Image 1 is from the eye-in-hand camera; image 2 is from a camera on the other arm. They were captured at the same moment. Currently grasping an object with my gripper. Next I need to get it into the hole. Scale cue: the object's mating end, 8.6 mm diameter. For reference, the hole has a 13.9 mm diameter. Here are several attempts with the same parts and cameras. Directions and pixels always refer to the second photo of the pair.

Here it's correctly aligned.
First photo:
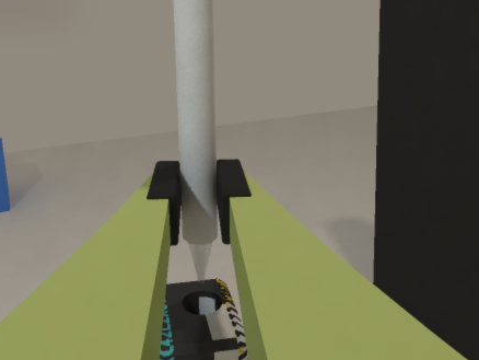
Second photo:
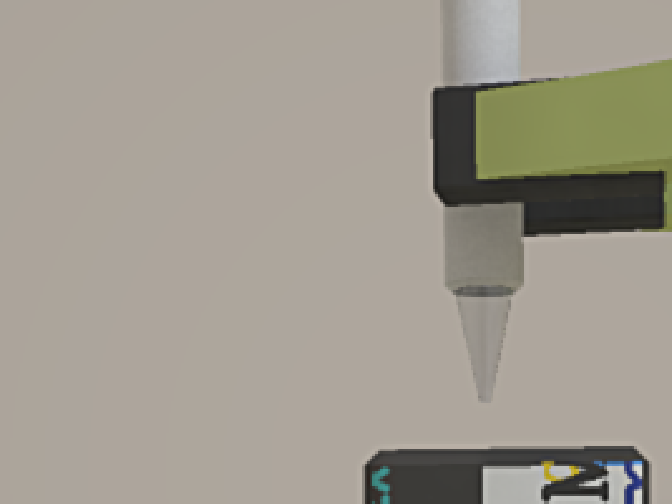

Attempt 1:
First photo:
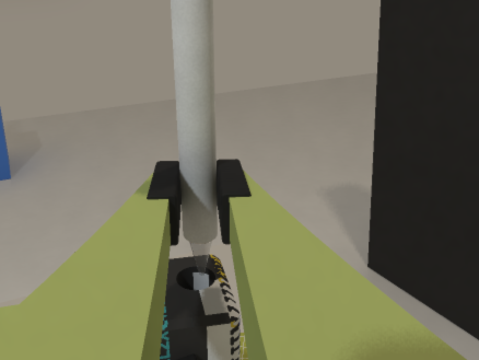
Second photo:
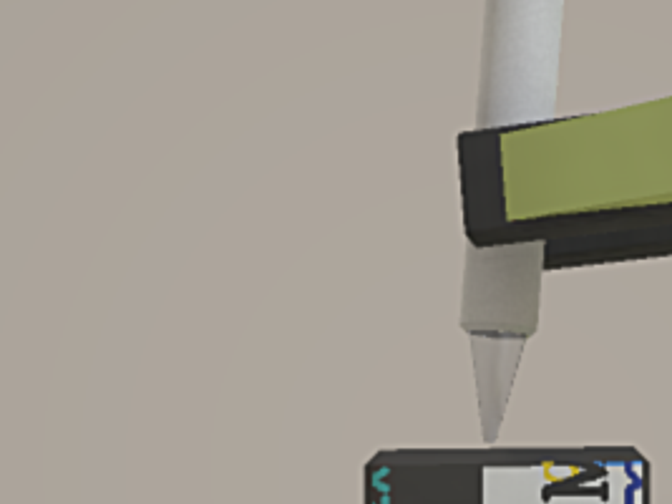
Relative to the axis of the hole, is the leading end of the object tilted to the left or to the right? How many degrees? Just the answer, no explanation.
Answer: left, 5°
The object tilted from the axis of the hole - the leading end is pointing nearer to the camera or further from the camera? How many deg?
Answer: further, 1°
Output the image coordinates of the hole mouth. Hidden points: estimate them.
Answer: [485, 453]

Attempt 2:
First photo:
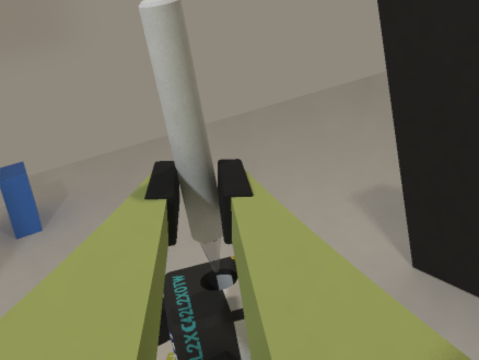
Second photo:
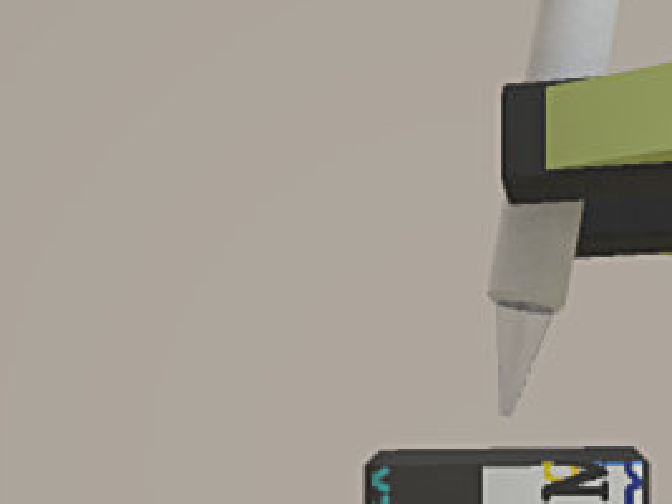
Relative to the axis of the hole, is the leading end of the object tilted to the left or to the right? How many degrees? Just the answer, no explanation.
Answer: left, 11°
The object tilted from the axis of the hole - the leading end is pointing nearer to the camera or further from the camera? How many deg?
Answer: further, 1°
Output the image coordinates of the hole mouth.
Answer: [485, 453]

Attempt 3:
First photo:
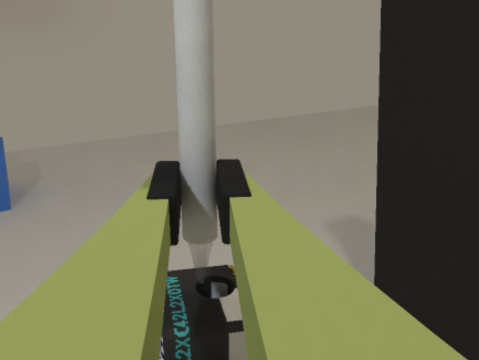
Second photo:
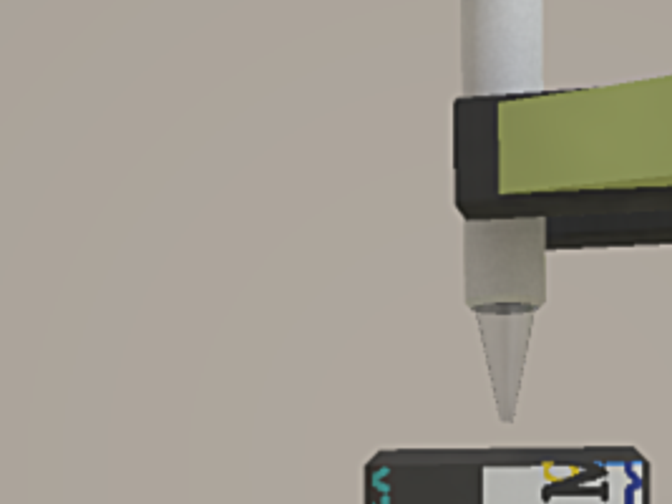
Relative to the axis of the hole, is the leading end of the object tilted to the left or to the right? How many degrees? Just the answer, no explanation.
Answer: 0°
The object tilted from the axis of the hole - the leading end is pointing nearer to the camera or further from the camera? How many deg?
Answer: 0°
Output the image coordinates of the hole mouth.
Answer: [485, 453]

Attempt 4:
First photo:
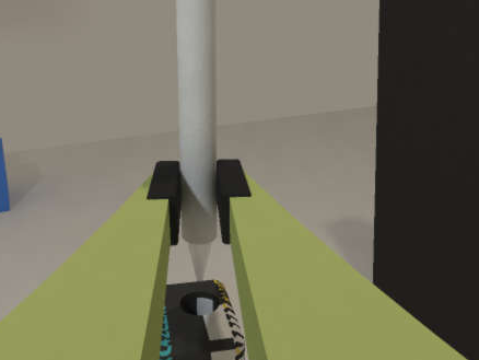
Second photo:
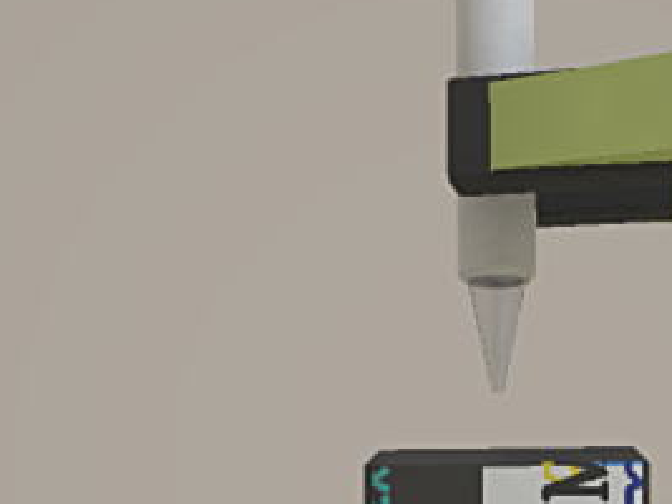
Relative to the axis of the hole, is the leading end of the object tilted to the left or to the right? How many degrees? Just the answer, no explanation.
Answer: 0°
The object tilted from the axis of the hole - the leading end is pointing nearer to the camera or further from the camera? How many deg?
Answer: nearer, 1°
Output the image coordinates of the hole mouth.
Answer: [485, 453]

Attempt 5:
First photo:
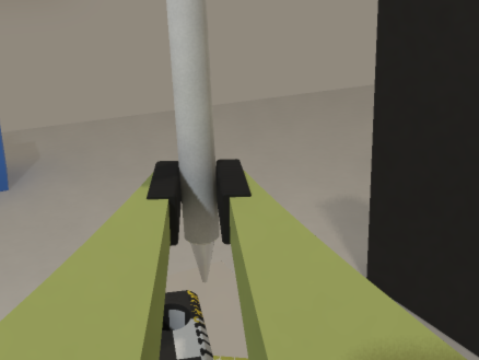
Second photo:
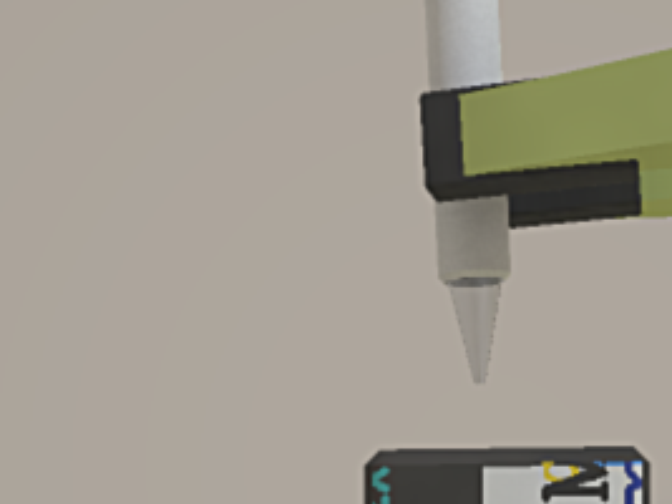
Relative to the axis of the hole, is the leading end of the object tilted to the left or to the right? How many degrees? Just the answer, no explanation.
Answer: right, 2°
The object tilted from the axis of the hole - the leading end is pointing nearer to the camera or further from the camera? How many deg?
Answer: further, 2°
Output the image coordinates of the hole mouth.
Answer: [485, 453]
